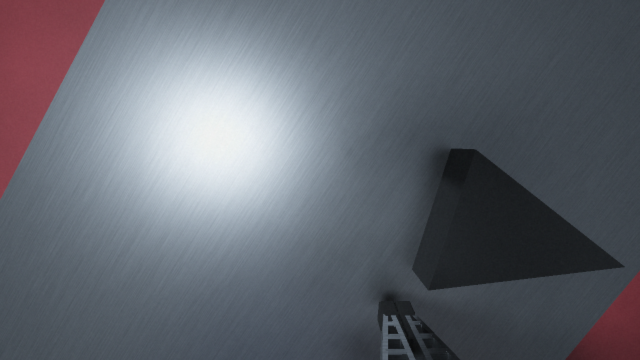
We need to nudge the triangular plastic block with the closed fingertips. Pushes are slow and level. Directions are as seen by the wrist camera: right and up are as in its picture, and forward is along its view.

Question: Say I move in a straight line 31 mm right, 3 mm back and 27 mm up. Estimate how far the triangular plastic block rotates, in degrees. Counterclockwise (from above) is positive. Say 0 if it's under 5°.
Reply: -13

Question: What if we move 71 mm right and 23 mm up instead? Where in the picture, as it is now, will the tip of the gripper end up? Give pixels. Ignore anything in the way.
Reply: (534, 264)
